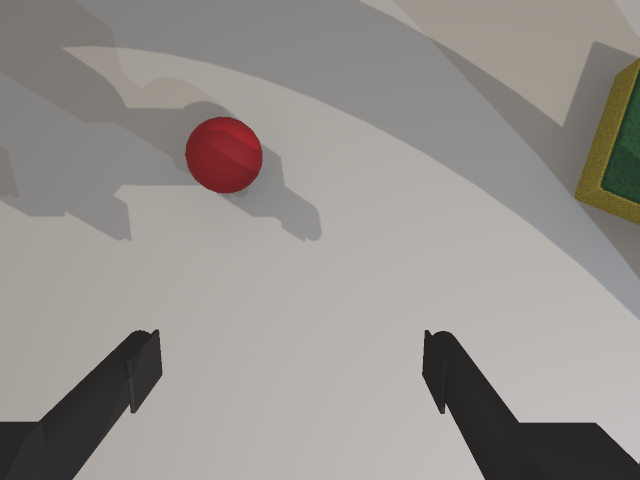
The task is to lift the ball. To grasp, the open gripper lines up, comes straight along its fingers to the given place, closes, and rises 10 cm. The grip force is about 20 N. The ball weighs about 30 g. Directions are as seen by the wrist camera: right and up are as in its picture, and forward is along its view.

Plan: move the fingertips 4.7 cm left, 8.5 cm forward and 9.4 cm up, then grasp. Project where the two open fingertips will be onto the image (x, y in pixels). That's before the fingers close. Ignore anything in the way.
(138, 157) and (309, 157)

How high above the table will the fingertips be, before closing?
2.6 cm

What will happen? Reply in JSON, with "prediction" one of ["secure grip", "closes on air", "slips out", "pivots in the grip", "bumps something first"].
{"prediction": "secure grip"}

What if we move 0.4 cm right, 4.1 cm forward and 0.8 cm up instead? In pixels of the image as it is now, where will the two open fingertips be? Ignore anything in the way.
(200, 312) and (409, 312)
